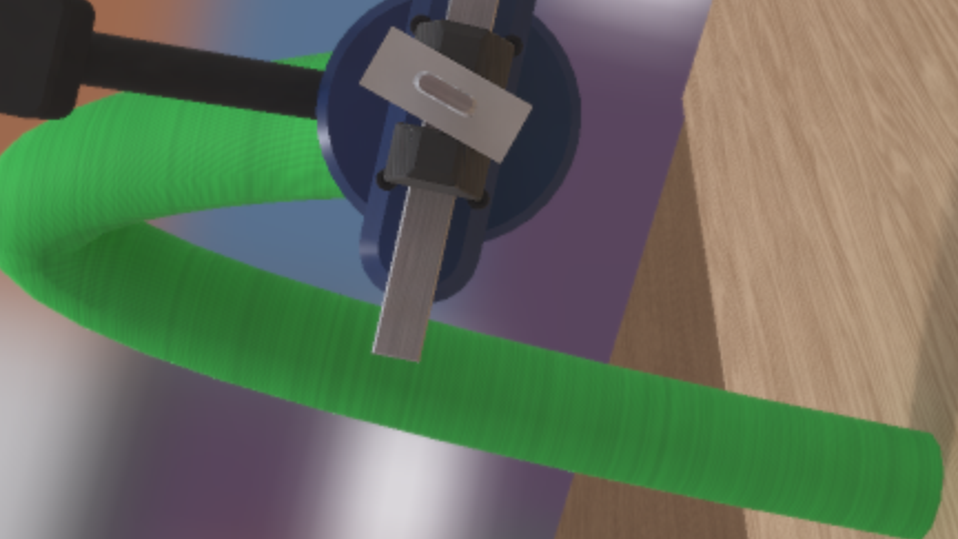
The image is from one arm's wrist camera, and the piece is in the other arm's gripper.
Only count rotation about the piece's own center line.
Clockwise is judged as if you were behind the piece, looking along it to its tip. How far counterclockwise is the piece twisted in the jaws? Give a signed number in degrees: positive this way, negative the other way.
17
